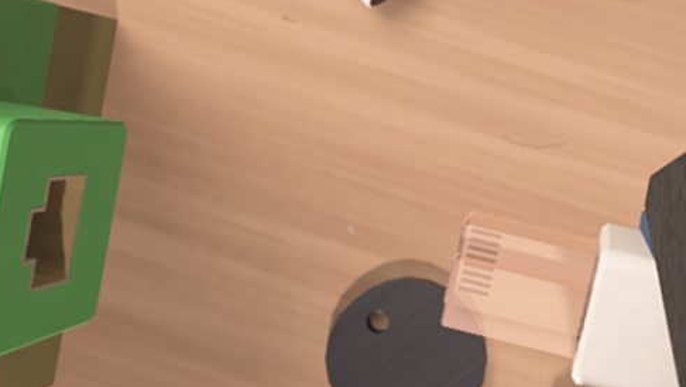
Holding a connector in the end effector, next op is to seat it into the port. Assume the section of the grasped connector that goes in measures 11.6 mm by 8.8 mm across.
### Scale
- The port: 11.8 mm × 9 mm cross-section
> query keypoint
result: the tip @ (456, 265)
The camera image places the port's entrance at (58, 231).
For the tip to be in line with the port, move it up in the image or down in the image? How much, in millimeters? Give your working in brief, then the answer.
Tip at (456, 265), port at (58, 231)
Gap along the axis ≈ 44.7 mm
Pushed straight in, it lands at (75, 198)
Its miss has a component of 35.2 px up in the image
Scale that way ≈ 9.06 px/mm
Offset = 35.2 / 9.06 = 3.9 mm
Final answer: 3.9 mm down
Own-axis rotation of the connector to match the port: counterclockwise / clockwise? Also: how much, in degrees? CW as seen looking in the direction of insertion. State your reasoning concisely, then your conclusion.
Across its tip, its midline runs from (445, 314) to (467, 216)
Matched to the port, that would run from (444, 316) to (468, 215)
So it's rolled about 8° counterclockwise
Final answer: 8 deg clockwise
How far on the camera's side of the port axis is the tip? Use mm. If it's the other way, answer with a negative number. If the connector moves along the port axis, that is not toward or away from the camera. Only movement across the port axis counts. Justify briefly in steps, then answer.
Tip at (456, 265), port at (58, 231)
Gap along the axis ≈ 44.7 mm
Pushed straight in, it lands at (75, 198)
Its miss has a component of 7.7 px away from the camera
Scale that way ≈ 4.65 px/mm
Offset = 7.7 / 4.65 = 1.7 mm
Final answer: -1.7
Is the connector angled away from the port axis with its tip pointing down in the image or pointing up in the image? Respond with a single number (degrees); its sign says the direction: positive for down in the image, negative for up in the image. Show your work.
Tip at (456, 265)
20 mm back along its center line: (632, 309)
If it were straight, that would be at (634, 297)
The difference has a component of 12.2 px down in the image
At about 9.28 px/mm, that's 12.2 / 9.28 = 1.3 mm
Its back end leans asin(1.3 / 20) = 4° that way, so its tip points up in the image
Final answer: -4
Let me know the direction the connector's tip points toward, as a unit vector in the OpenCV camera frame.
[-0.97, -0.23, 0.06]
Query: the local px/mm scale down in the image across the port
9.2
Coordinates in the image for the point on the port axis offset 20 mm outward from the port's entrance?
(229, 262)
